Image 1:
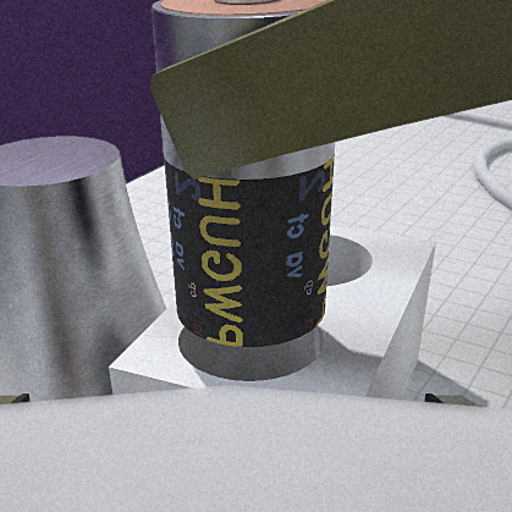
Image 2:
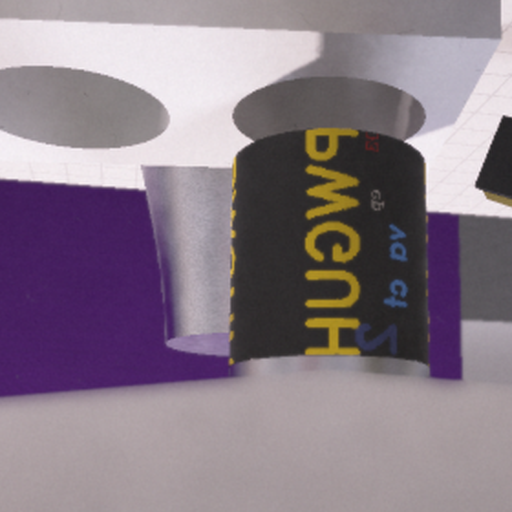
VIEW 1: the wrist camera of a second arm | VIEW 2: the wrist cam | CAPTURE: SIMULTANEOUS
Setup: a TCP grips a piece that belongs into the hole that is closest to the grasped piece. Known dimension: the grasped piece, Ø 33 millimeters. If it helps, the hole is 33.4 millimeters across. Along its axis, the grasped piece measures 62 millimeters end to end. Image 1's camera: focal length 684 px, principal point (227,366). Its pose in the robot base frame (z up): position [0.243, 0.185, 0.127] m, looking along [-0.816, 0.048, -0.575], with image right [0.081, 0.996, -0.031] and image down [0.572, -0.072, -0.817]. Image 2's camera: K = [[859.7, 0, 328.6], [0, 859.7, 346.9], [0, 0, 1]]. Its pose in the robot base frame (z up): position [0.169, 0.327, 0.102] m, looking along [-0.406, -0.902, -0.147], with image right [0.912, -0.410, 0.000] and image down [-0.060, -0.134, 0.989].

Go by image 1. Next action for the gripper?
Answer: It's lined up and straight, so push it straight in.
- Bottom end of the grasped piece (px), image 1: (250,307)
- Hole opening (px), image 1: (250,338)
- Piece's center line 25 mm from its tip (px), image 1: (249,200)
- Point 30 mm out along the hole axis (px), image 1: (248,214)
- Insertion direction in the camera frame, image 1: [0.03, 0.82, 0.58]
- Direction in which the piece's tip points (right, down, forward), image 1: [0.03, 0.82, 0.58]
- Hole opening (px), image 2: (329,120)
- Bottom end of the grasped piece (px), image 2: (329,165)
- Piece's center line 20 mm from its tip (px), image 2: (329,278)
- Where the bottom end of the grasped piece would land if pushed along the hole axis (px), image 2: (329,120)
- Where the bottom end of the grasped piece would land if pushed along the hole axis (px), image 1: (251,338)
